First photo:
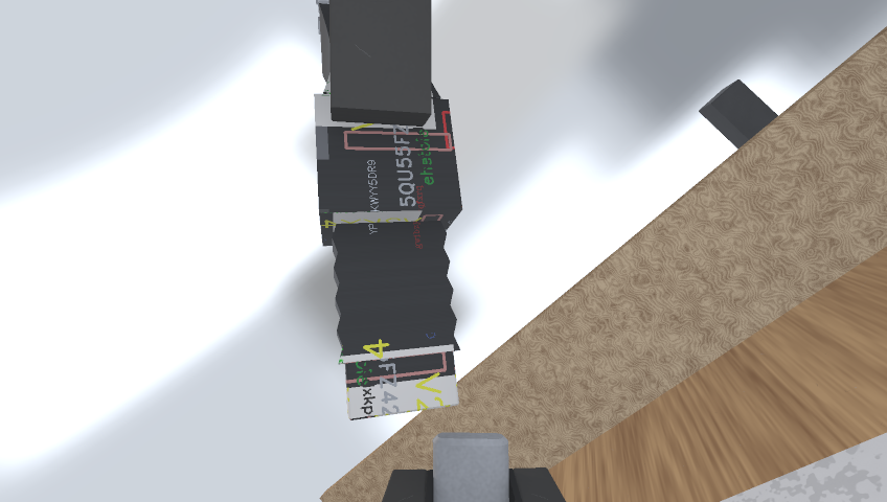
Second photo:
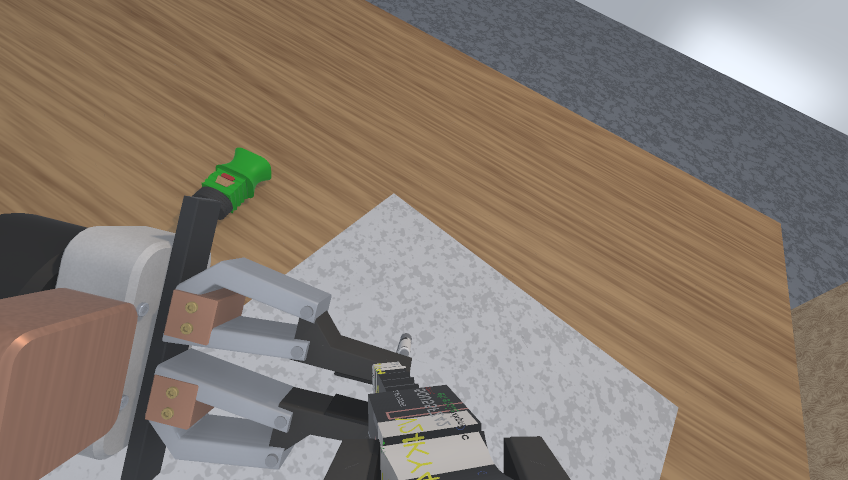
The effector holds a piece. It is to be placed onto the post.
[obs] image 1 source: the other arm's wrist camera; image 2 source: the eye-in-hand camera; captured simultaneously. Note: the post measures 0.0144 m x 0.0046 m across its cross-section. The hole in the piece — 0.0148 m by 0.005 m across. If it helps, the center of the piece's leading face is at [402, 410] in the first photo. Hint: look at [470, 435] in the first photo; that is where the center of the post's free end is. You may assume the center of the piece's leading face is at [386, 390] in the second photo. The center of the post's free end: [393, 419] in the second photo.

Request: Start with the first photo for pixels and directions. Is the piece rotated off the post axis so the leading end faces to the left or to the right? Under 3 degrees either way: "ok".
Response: Right
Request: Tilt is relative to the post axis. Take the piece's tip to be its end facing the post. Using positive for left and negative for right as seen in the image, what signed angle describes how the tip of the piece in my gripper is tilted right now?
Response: -5.2°
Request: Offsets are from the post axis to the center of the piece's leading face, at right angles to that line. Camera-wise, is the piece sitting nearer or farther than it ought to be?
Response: nearer
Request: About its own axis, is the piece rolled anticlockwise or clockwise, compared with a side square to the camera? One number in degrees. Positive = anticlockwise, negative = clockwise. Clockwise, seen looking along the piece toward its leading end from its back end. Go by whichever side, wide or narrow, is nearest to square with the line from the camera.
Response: +7.7
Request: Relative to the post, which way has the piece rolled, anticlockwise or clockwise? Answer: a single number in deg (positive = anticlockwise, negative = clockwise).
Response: +18.5
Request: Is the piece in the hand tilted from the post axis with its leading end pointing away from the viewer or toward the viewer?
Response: Toward
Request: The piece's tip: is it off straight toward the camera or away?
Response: Toward, by 13.8°.
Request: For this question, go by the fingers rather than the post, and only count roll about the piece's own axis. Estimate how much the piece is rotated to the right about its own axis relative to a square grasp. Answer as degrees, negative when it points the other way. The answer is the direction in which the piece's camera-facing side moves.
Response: +0.5
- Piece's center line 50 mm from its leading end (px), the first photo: [381, 157]
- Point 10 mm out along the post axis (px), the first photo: [469, 383]
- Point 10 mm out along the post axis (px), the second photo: [390, 434]
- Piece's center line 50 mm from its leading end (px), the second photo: [425, 472]
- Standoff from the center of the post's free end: 7 mm
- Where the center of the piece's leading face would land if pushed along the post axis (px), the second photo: [388, 383]
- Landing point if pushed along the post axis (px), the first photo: [403, 447]
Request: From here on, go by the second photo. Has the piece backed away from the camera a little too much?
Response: No
